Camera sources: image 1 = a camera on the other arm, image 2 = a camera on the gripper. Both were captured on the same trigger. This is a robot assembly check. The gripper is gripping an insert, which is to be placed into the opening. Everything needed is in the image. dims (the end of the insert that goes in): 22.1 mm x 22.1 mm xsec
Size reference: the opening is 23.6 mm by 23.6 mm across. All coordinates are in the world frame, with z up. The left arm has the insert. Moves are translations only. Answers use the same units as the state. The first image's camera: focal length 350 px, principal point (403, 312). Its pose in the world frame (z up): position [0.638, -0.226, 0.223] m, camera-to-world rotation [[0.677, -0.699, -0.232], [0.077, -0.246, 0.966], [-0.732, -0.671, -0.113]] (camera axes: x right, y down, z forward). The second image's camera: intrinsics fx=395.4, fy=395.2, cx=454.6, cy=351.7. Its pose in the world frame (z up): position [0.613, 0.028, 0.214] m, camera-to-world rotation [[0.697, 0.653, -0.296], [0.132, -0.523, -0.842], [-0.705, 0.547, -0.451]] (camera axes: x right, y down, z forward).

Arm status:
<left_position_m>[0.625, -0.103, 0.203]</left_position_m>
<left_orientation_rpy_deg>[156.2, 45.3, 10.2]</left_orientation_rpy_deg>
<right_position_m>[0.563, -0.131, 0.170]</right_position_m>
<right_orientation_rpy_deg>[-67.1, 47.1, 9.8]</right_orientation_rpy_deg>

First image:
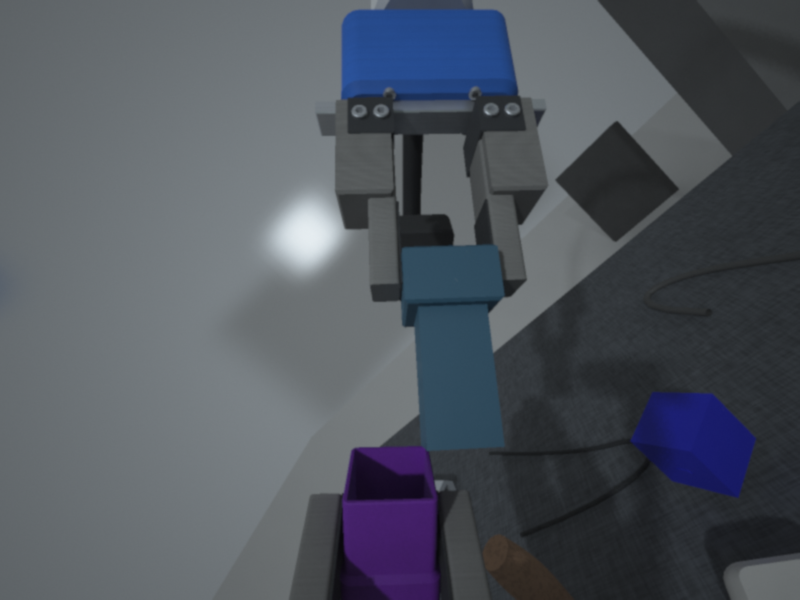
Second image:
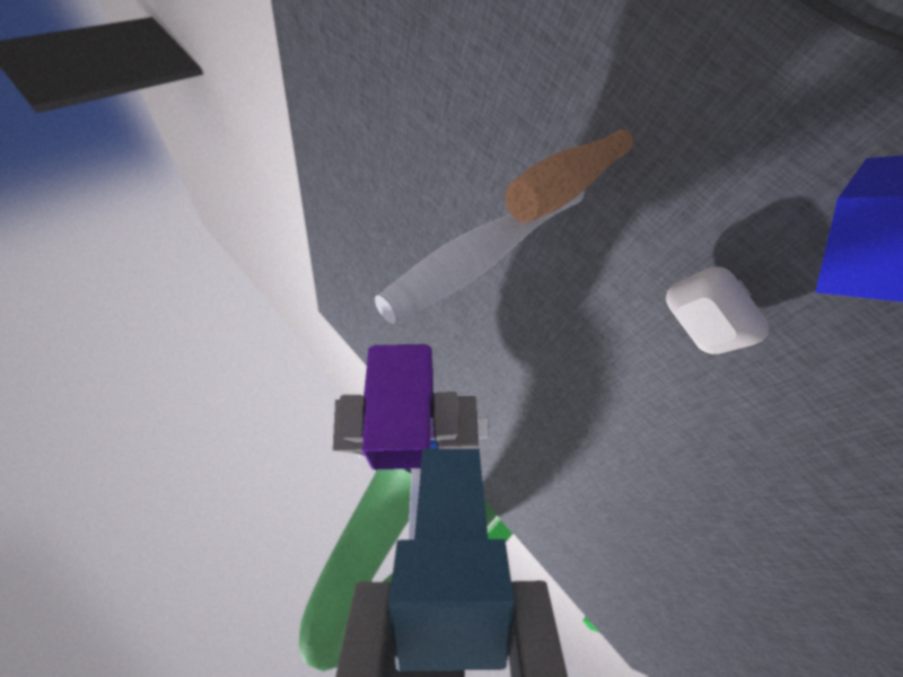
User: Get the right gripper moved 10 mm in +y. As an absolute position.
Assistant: [0.563, -0.121, 0.170]
